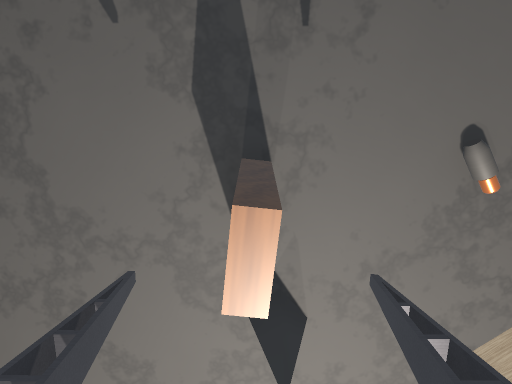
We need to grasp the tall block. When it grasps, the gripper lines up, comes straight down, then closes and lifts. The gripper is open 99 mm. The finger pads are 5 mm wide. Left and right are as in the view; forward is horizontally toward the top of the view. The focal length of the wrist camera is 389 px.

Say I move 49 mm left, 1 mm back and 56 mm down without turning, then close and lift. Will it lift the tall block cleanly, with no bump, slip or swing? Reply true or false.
false

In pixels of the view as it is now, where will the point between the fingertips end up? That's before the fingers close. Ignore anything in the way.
(166, 232)

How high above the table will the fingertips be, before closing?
78 mm

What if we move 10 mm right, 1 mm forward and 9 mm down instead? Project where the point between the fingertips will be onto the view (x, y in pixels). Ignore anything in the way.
(276, 266)

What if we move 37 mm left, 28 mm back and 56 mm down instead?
(190, 276)

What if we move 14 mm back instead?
(253, 308)

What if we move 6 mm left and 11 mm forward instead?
(237, 252)
